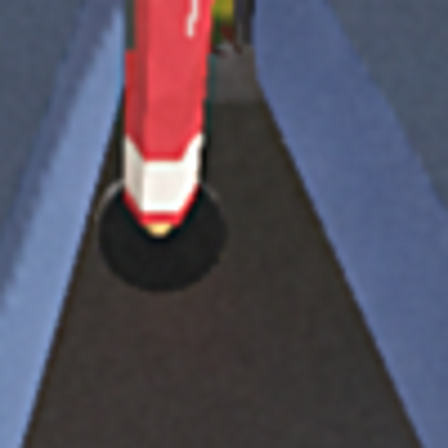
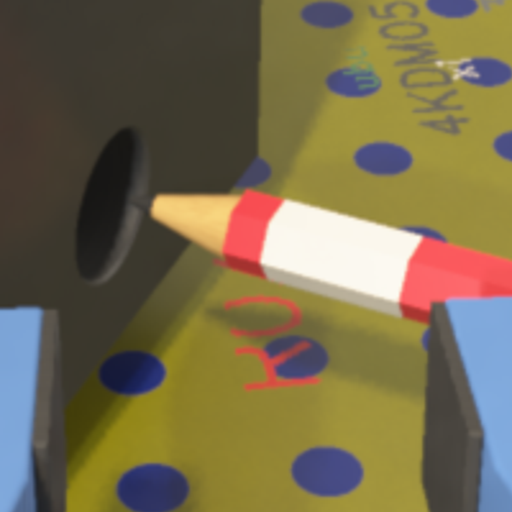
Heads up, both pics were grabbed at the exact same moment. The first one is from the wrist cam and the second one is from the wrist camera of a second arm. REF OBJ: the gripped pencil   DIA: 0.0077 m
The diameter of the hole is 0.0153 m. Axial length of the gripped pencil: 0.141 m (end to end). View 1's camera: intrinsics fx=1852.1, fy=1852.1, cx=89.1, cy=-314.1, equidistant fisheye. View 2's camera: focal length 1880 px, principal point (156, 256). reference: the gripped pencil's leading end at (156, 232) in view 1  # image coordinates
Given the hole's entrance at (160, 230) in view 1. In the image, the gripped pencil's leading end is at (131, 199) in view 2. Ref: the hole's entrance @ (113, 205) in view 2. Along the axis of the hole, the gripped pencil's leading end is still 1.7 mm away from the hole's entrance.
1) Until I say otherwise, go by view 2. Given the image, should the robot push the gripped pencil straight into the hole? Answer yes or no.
Yes. It's lined up and straight, so guide it straight in.
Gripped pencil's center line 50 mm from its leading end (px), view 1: (167, 40)
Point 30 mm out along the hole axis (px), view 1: (166, 126)
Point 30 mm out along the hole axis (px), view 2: (407, 287)
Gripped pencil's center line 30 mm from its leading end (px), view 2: (426, 281)
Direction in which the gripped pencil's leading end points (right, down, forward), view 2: [-0.90, -0.26, 0.35]
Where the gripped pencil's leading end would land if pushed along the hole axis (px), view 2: (115, 195)
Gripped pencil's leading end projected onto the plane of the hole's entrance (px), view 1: (156, 237)
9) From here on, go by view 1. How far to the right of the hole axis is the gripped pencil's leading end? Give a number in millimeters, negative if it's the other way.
-0.4
